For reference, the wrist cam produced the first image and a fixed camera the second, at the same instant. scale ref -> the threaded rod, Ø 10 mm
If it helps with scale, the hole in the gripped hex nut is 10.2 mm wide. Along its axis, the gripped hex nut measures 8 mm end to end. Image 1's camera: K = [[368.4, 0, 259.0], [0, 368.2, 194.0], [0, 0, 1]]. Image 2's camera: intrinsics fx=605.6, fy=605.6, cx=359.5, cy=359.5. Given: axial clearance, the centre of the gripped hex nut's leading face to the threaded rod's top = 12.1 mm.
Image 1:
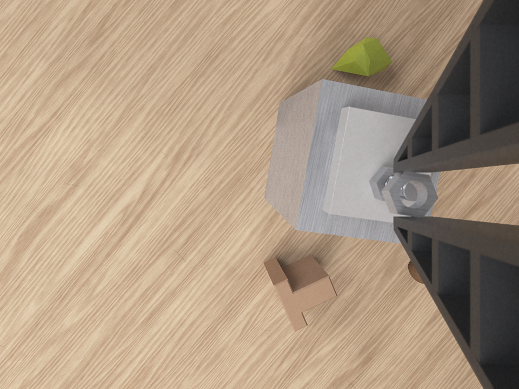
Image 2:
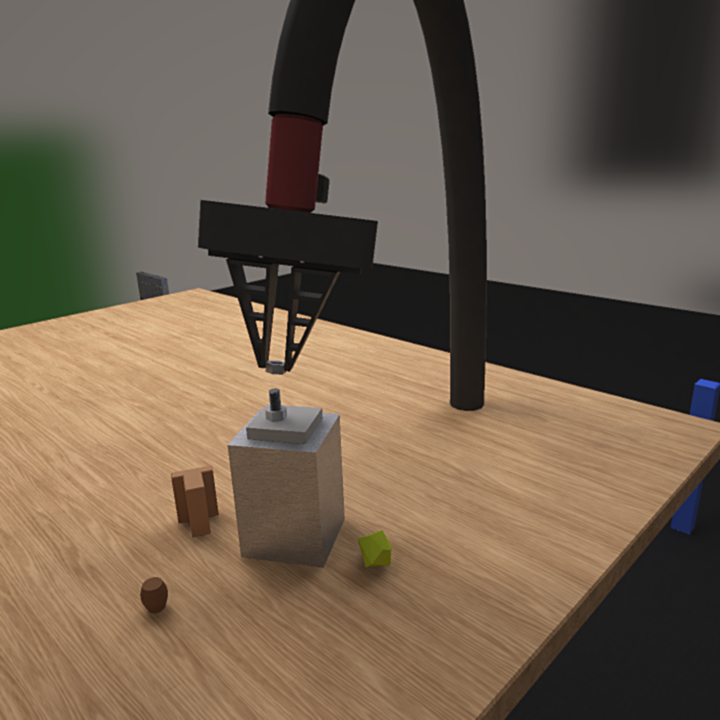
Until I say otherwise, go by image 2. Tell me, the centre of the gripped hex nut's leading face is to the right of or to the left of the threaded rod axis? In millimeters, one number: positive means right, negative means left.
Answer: 3
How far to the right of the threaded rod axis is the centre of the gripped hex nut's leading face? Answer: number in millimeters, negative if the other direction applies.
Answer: 3
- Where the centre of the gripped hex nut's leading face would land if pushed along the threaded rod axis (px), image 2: (276, 385)
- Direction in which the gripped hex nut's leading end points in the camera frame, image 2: [-0.12, 0.97, 0.22]
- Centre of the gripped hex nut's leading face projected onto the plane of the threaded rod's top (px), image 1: (389, 190)
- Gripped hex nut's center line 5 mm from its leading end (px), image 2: (276, 366)
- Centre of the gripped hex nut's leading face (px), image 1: (404, 194)
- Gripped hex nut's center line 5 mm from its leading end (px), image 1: (409, 194)
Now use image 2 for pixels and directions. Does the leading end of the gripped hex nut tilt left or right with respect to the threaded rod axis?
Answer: Left
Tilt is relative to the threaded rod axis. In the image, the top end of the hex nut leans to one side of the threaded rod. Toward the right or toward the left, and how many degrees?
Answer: Toward the right, 10°
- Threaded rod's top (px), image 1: (414, 190)
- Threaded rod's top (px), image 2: (274, 390)
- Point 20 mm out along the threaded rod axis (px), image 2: (272, 368)
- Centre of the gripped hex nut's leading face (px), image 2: (275, 372)
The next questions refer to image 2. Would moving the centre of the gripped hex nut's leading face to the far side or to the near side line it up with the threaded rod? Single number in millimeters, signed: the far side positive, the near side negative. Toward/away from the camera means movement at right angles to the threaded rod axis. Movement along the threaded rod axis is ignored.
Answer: -11
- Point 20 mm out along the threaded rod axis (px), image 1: (443, 197)
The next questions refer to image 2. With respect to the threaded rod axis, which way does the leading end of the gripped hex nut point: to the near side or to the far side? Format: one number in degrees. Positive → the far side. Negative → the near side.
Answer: -6
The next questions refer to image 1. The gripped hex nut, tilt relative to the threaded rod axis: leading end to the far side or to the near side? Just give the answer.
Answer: Far side
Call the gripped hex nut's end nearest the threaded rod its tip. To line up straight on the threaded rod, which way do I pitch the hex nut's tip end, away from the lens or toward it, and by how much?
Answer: Toward the lens, 9°
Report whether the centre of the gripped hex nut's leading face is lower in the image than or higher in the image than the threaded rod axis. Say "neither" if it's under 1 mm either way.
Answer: Lower
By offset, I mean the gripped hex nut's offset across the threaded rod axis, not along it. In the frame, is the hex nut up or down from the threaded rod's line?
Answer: It's down from the line in the frame.
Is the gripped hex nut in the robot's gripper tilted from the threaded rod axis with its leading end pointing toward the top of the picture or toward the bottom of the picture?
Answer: Down
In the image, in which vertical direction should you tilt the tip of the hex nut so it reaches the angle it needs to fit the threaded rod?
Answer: Up
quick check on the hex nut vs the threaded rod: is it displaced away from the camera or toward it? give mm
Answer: toward the camera, 11 mm
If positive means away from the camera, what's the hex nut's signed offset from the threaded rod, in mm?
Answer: -11 mm
